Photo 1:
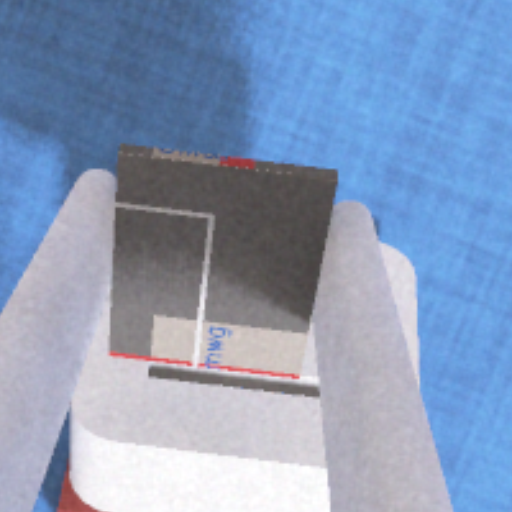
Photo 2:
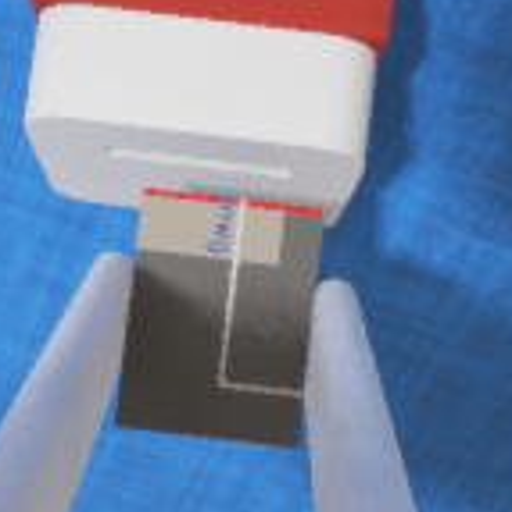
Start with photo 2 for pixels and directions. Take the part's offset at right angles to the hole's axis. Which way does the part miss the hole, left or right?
right

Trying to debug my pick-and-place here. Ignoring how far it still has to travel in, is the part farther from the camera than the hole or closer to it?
Closer

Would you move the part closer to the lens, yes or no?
No
